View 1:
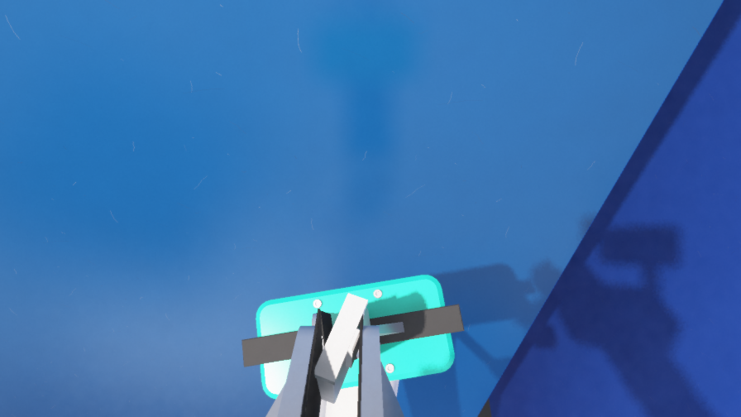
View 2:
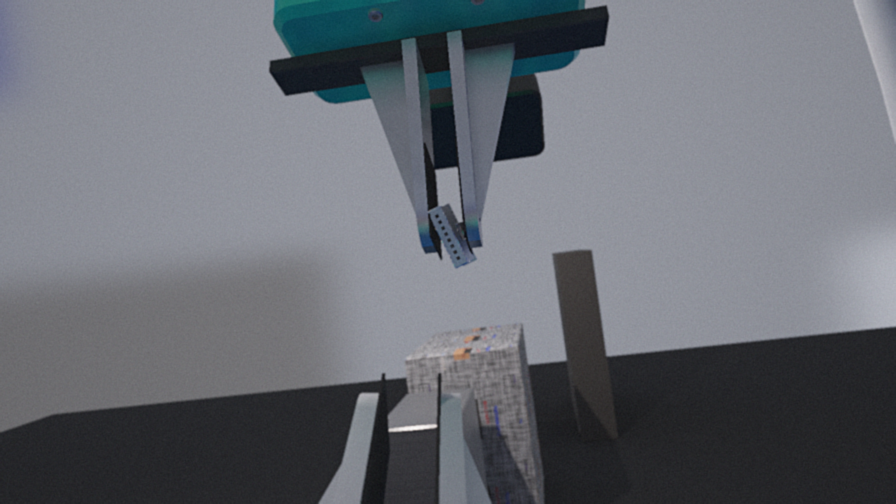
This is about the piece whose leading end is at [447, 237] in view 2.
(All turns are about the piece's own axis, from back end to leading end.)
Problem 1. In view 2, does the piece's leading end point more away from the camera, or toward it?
toward

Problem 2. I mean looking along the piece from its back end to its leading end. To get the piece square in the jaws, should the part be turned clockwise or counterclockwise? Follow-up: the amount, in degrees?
counterclockwise, 20 degrees

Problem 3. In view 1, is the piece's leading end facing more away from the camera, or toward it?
away

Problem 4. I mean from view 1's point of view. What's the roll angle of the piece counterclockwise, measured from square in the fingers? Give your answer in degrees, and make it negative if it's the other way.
-20
